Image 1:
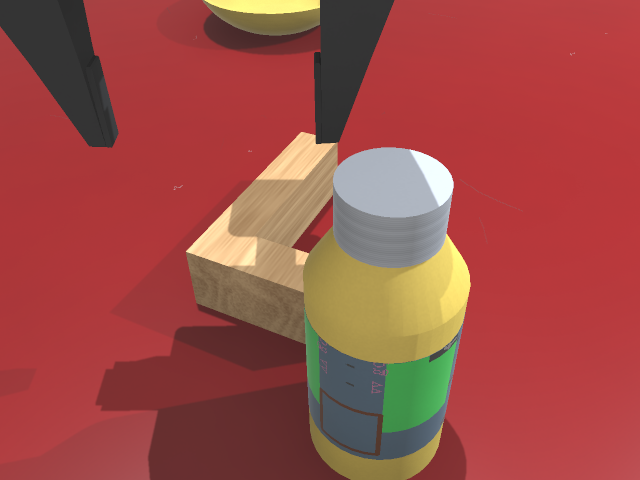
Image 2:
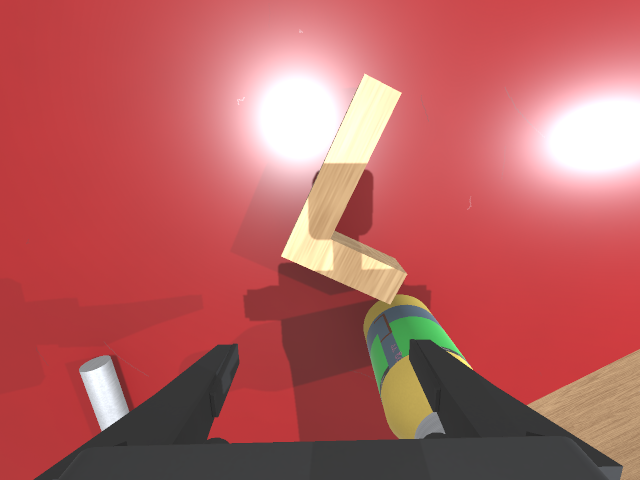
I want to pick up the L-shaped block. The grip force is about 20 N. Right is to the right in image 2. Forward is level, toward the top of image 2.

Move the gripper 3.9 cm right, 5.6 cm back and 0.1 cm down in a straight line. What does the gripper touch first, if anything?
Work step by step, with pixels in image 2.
Path of the gripper's tip: [323, 350] to [423, 476]
Height above the table: 8.8 cm to 8.7 cm
After 2.7 cm, a finger hits the bottle at [475, 441].
Answer: The bottle
